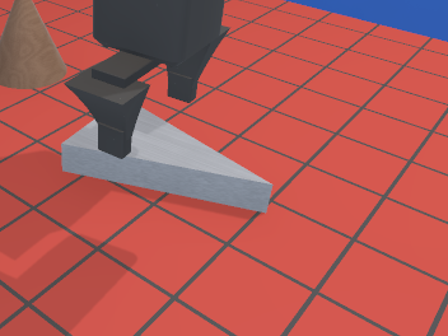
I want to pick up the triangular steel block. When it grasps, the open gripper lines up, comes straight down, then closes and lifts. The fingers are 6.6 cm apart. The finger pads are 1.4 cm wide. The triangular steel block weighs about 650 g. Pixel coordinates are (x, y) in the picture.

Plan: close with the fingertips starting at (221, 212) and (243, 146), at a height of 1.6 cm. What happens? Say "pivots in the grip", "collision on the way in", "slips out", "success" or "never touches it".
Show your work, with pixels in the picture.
Way in: clear.
The fingers overlap it by 0.5 cm from their tips.
Width at the pads: 1.8 cm
Once gripped, the pads press on it about 15° from head-on.
Weight: about 650 g
Center of mass: (146, 152), 5.6 cm horizontally from the middle of where it's gripped
That's more twist than the pads can resist.
Answer: pivots in the grip
